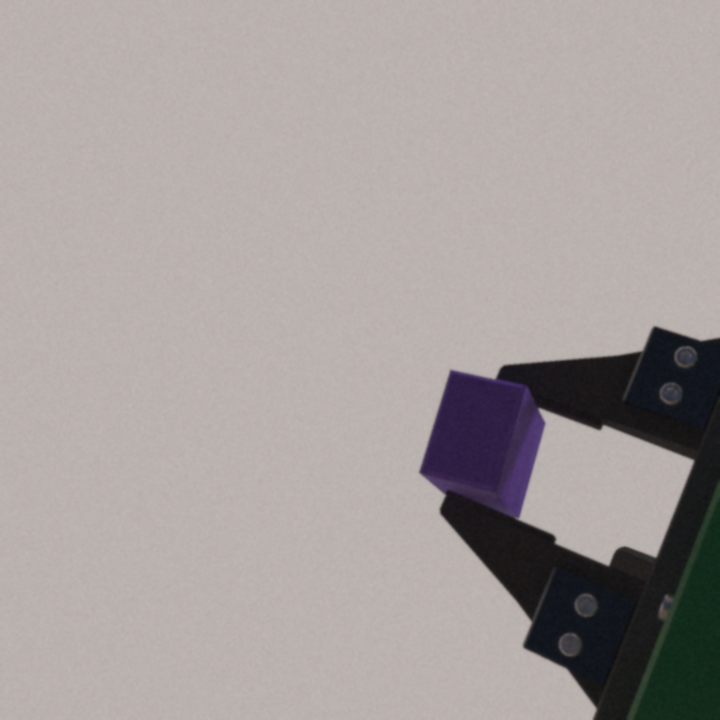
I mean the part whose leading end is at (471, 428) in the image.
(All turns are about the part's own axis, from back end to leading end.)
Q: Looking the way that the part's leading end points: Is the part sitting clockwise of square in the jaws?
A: Yes
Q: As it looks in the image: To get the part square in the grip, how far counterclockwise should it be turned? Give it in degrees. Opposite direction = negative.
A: -8
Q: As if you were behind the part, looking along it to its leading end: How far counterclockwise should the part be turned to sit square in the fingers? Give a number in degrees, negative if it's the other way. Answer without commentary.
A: 8
